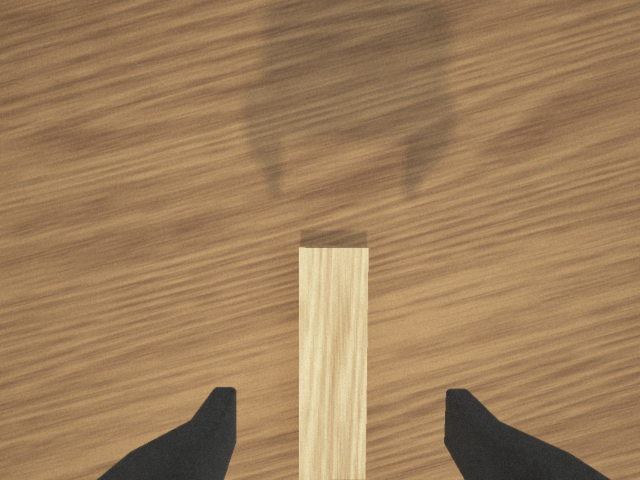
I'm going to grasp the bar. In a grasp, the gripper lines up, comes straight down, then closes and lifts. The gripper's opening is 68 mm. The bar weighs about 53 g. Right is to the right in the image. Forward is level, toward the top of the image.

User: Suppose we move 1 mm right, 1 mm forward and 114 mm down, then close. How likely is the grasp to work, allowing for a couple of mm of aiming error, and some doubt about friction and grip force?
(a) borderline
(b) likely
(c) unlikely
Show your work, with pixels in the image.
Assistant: Open fingertips: (271, 320) and (387, 321)
Their height above the table: 19 mm
Way in: clear.
Between the pads: nothing. They close 4 mm short of it.
Answer: c

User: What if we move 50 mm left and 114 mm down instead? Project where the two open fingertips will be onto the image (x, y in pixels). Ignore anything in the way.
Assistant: (185, 322) and (302, 323)

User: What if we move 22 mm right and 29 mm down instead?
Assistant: (306, 380) and (479, 381)

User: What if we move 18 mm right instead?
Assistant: (290, 416) and (498, 417)

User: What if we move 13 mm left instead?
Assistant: (195, 416) and (405, 418)
